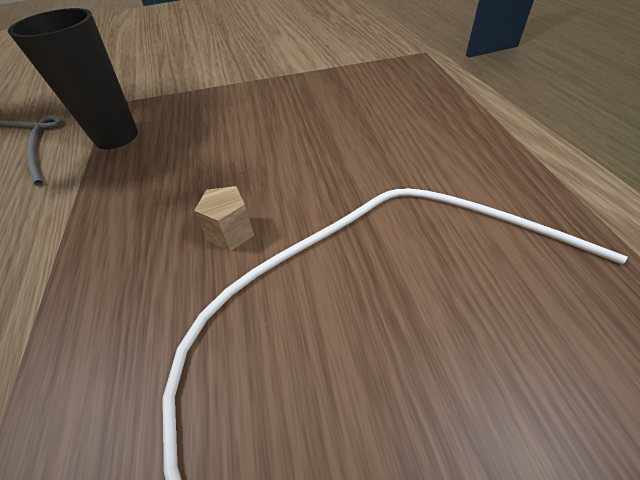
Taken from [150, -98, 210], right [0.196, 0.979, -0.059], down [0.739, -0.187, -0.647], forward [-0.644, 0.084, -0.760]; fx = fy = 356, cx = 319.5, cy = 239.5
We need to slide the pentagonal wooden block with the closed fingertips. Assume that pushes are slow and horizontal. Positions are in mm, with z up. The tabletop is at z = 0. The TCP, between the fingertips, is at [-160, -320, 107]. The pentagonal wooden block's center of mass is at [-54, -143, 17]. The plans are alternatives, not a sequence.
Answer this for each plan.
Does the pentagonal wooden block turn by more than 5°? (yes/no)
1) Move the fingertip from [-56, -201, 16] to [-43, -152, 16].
yes
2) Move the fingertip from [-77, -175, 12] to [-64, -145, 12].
yes
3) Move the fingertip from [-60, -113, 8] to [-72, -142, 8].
yes
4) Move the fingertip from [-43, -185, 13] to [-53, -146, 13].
no
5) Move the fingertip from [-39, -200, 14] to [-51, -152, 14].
no
